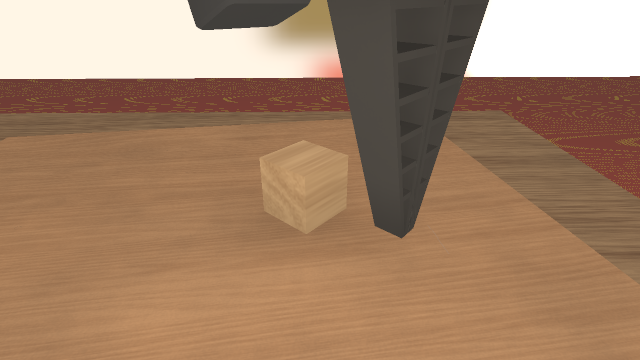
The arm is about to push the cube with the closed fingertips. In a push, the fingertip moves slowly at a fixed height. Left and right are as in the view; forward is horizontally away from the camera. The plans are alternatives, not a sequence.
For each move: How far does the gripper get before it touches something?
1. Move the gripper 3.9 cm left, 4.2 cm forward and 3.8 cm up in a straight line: All the way
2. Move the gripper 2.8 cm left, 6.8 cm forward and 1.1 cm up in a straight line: About 3.3 cm
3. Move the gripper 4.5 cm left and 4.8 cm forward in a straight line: About 2.9 cm
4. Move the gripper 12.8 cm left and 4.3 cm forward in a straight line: About 3.1 cm
